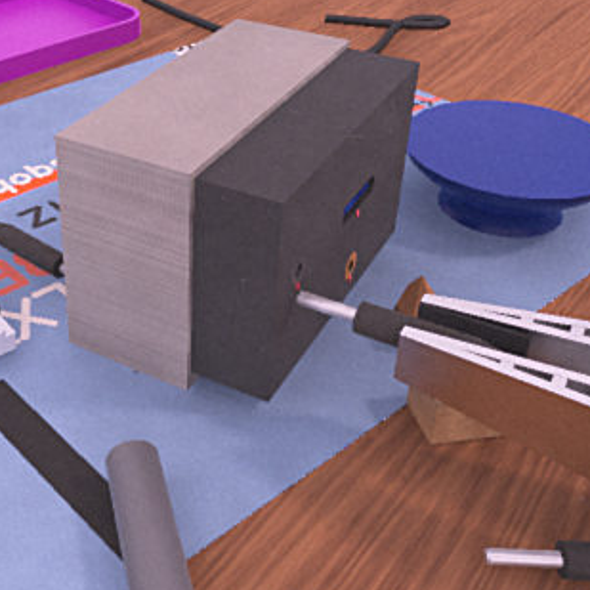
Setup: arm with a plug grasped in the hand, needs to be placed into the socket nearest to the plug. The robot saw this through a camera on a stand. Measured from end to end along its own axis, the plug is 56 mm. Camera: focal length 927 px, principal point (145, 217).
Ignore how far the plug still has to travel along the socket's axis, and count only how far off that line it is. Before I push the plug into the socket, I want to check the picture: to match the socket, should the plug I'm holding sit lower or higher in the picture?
higher
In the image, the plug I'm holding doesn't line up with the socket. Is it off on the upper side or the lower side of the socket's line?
lower
